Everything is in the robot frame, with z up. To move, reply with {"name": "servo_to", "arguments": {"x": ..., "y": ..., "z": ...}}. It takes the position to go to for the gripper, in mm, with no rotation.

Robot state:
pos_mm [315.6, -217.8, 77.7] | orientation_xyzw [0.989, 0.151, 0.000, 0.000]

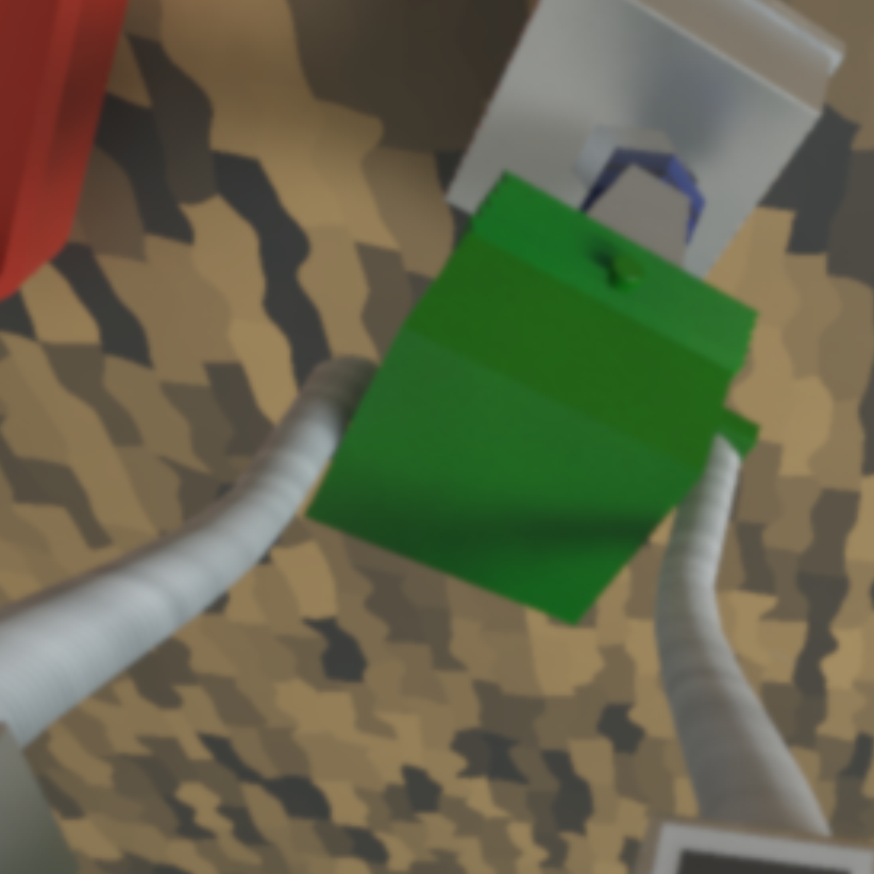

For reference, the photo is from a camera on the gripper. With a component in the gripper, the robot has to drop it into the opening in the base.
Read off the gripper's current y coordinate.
-217.8

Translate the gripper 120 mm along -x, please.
{"name": "servo_to", "arguments": {"x": 195.6, "y": -217.8, "z": 77.7}}

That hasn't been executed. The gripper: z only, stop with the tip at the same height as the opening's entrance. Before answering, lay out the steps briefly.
Now at [315.6, -217.8, 77.7]
Move by [0.0, 0.0, -9.0]
x: 315.6 + 0.0 = 315.6
y: -217.8 + 0.0 = -217.8
z: 77.7 - 9.0 = 68.7
Final answer: {"name": "servo_to", "arguments": {"x": 315.6, "y": -217.8, "z": 68.7}}
